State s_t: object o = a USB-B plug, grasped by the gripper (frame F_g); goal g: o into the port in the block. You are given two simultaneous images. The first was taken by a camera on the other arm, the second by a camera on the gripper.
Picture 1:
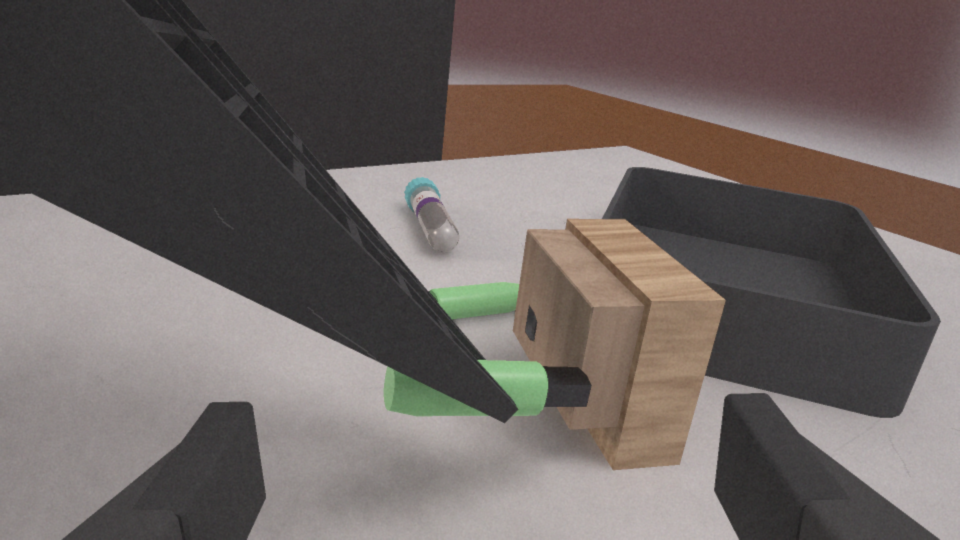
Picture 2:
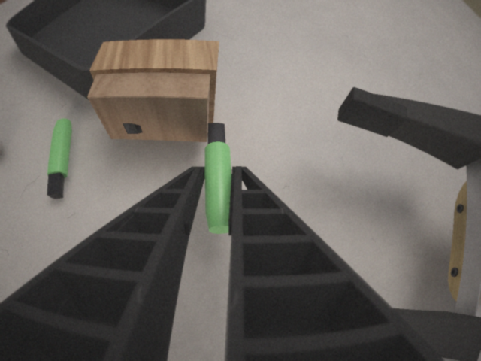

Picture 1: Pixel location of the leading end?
(582, 389)
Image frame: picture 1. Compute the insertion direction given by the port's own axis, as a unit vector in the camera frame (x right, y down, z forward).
[0.97, 0.00, 0.26]
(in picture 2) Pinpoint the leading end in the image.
(216, 127)
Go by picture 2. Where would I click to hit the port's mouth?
(133, 128)
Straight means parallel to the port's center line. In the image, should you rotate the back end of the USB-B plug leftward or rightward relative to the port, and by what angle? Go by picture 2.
Leftward, 3°
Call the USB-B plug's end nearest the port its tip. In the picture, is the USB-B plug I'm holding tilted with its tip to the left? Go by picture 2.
Yes
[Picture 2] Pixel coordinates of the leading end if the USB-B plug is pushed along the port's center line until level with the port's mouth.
(216, 126)
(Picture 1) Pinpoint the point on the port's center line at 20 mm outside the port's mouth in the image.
(464, 326)
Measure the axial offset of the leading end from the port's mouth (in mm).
1
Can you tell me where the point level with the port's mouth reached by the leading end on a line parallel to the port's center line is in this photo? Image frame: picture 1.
(585, 388)
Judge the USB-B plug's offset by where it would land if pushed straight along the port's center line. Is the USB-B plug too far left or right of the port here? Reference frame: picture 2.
right
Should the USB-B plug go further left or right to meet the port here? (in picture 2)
left
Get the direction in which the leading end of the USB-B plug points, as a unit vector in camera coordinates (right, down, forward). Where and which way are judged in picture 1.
[0.93, 0.07, 0.36]
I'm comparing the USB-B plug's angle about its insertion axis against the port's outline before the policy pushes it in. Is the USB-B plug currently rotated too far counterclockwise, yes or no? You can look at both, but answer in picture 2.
Yes.
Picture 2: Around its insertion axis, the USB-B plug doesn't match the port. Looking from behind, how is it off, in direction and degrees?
Counter-clockwise by 7°
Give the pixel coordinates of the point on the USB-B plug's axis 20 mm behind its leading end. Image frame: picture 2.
(218, 166)
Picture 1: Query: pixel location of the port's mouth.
(531, 324)
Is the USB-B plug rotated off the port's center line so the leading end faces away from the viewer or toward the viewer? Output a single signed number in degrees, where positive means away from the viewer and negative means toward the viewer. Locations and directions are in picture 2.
7
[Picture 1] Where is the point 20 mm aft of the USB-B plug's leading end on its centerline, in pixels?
(505, 388)
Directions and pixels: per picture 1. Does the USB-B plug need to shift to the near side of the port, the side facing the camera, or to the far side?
far
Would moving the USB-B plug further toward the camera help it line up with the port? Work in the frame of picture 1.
No
